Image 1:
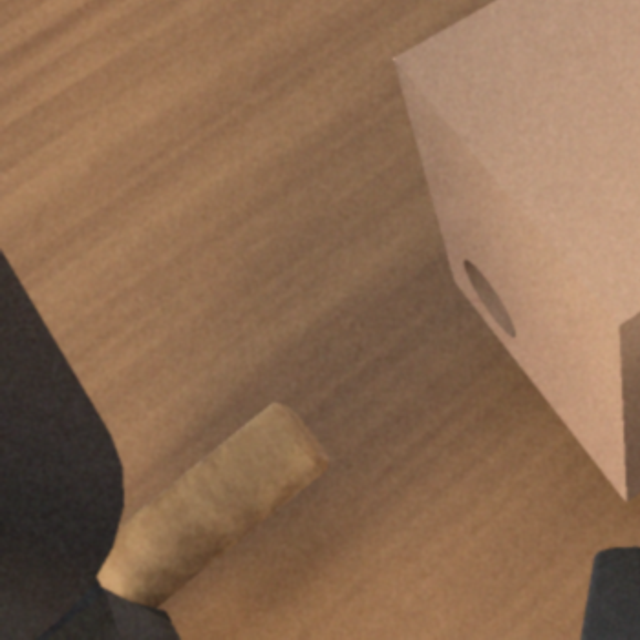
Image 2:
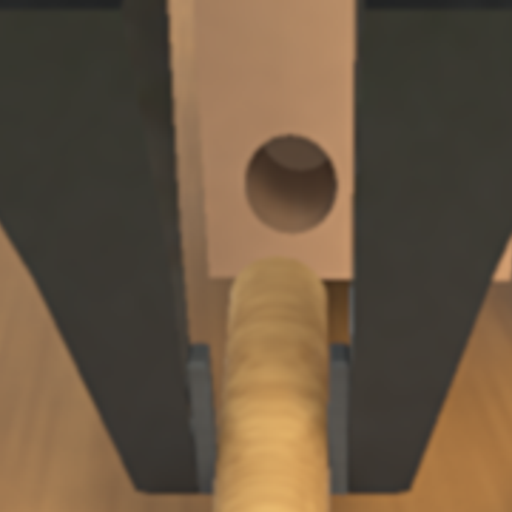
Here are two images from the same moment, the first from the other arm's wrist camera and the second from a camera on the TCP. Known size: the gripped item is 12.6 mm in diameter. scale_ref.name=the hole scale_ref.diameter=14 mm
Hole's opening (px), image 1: (489, 298)
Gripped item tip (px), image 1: (305, 432)
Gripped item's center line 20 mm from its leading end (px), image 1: (193, 522)
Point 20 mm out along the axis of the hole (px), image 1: (376, 372)
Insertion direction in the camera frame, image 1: [0.81, -0.52, 0.29]
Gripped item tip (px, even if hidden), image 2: (278, 297)
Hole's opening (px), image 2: (291, 185)
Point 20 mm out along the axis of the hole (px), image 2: (284, 231)
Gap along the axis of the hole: 3.29 cm
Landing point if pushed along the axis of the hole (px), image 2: (290, 214)
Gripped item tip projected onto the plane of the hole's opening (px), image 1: (491, 310)
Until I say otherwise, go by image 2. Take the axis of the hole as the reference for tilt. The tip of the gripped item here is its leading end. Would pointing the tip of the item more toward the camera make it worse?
Yes
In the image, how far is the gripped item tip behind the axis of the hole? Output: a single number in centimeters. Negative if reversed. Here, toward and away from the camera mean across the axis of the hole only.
0.41
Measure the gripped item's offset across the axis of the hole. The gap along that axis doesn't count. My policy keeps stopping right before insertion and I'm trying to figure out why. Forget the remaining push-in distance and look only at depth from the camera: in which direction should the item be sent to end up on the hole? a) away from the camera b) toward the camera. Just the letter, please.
b
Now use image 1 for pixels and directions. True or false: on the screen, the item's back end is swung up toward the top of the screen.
False
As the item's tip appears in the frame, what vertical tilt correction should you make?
Tip tilted down
